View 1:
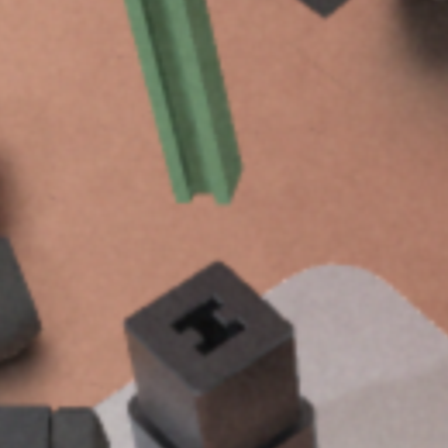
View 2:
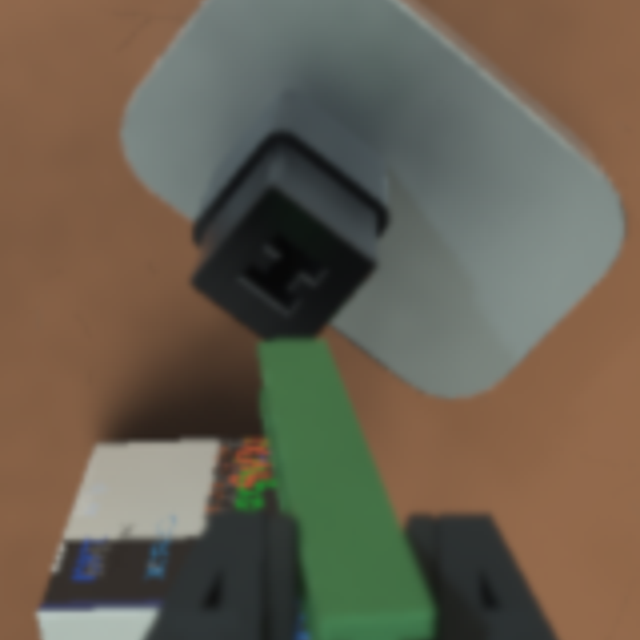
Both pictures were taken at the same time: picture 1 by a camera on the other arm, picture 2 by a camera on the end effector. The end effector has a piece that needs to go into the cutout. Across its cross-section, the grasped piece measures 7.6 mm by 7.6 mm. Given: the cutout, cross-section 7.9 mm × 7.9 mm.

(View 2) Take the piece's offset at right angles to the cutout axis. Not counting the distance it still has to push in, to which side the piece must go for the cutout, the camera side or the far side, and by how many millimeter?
To the camera side, 1.9 mm.
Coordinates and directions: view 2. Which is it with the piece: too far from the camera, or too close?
Too far from the camera, 1.9 mm.
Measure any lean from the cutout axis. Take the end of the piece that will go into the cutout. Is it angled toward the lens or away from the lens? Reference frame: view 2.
Away from the lens
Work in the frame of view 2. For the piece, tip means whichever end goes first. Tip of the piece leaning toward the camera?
No
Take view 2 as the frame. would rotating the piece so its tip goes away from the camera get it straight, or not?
no
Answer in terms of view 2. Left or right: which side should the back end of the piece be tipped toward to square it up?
Left
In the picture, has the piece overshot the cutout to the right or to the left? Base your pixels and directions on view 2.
It has overshot to the right.
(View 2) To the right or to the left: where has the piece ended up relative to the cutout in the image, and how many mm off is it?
To the right, 2.6 mm
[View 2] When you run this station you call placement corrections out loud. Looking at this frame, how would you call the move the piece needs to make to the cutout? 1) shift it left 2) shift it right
1
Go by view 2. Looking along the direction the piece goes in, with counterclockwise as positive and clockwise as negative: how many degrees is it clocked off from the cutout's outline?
39°
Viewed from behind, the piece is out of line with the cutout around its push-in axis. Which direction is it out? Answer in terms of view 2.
Counterclockwise
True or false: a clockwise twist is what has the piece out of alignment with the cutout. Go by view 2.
False
